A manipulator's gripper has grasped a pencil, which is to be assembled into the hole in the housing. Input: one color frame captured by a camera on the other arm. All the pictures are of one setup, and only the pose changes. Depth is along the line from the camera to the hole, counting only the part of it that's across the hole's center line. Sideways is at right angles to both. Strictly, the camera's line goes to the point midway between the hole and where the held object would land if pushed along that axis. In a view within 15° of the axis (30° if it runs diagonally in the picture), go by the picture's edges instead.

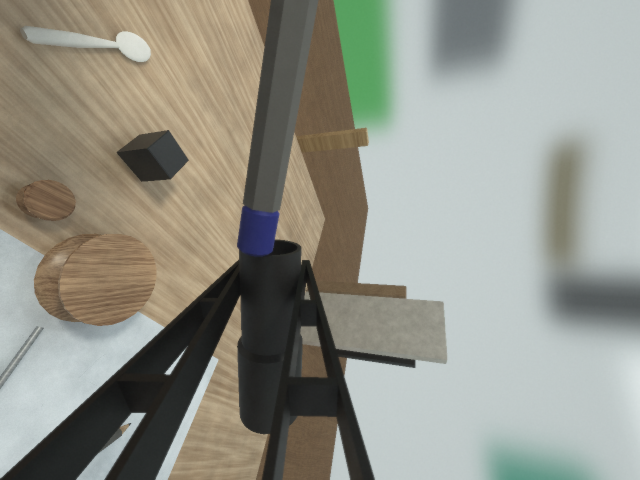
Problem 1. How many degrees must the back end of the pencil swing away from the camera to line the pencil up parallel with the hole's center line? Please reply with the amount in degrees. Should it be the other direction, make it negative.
+6

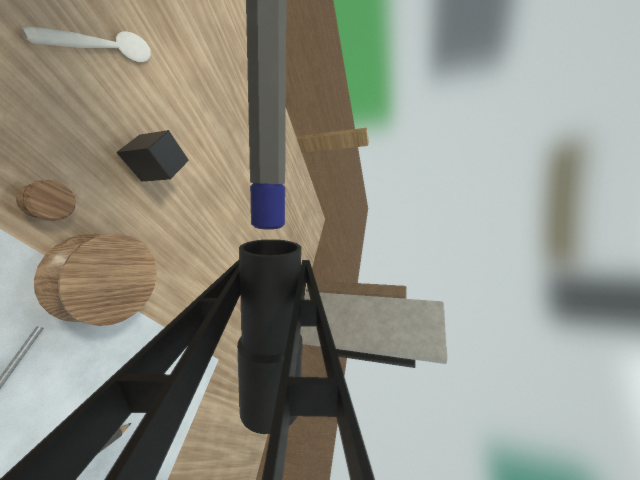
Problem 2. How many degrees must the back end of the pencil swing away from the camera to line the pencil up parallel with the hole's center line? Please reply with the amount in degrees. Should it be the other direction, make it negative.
-1

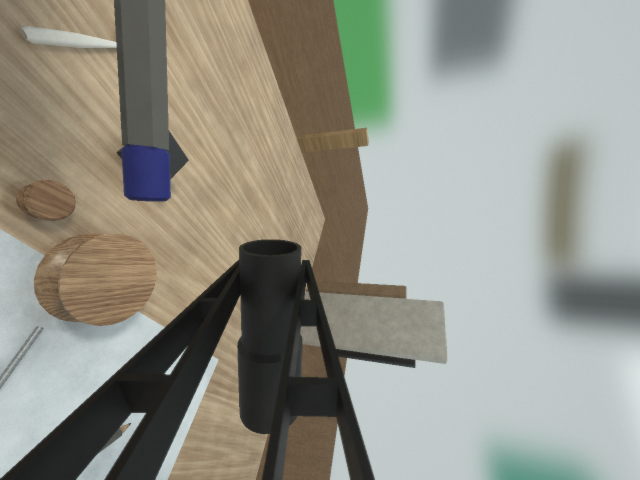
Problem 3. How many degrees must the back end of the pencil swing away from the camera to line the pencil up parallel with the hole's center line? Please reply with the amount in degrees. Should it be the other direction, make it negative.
-3

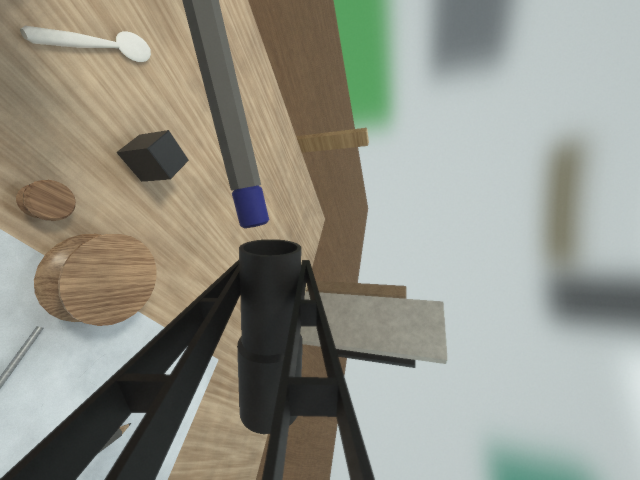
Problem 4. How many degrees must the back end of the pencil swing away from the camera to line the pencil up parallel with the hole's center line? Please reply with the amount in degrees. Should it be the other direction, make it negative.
-5

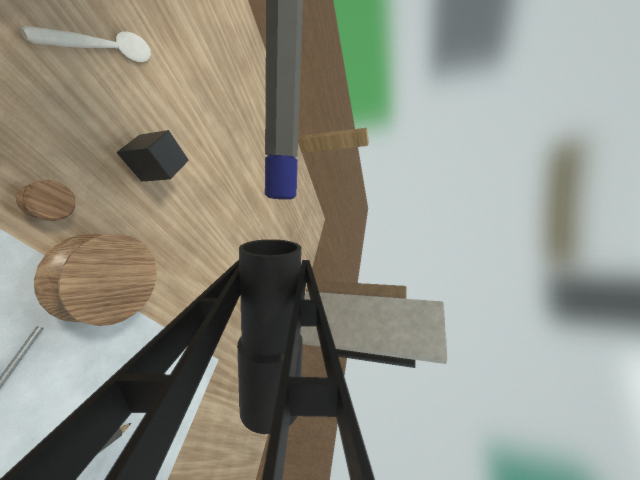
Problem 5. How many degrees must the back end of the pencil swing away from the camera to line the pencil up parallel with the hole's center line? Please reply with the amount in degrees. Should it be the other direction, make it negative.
0

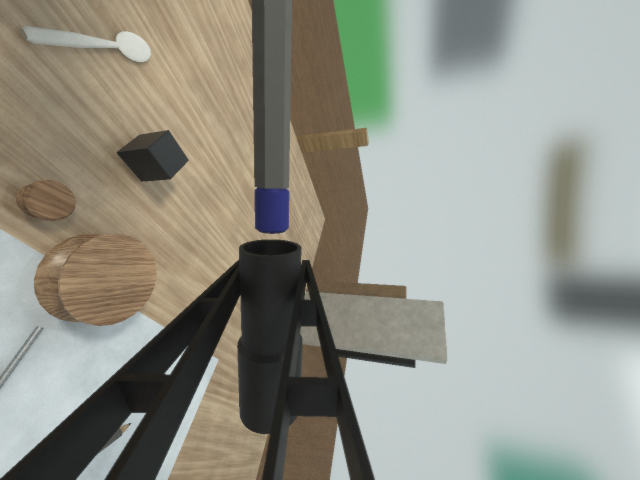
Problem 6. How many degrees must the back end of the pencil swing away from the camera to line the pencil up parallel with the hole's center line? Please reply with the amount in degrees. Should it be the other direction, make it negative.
0

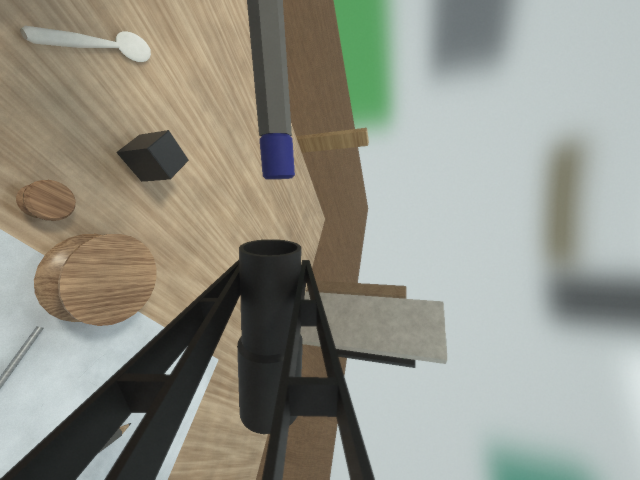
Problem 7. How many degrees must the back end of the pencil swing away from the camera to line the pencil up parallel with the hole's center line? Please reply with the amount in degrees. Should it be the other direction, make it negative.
-4

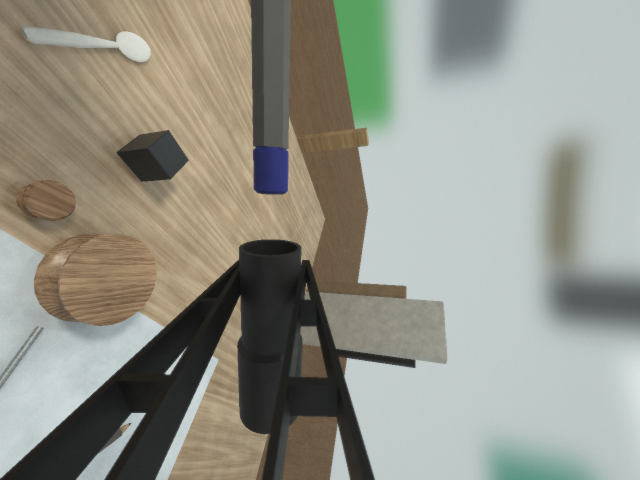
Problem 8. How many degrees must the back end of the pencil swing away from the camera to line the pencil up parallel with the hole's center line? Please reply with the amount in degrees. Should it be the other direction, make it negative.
0
